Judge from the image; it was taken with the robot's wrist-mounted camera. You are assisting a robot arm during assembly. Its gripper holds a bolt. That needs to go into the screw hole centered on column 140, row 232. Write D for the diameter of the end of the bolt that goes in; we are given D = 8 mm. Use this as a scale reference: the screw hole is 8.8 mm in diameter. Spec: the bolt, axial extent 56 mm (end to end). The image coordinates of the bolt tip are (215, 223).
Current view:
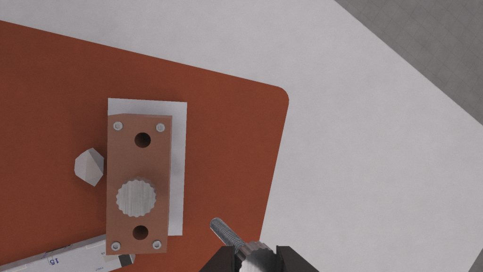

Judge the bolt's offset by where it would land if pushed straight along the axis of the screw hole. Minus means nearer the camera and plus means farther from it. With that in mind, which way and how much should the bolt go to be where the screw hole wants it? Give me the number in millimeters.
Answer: +4.0 mm

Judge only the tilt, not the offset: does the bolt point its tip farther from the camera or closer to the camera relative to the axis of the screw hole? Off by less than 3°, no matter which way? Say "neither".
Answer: neither

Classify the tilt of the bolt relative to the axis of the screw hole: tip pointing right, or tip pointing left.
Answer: Left

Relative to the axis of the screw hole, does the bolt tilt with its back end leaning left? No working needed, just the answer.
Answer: No

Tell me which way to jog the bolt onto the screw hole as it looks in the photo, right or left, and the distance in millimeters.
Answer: Left, 43.2 millimeters

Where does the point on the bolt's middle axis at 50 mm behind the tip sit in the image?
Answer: (253, 262)

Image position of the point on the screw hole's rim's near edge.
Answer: (140, 225)

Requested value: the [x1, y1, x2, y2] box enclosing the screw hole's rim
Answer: [132, 225, 148, 240]

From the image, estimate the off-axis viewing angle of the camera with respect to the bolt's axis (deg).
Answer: 28°

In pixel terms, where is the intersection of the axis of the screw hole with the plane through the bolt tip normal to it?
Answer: (139, 234)

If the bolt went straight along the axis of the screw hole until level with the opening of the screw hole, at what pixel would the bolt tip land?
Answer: (215, 221)

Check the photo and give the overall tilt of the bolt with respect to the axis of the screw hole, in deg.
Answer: 13°
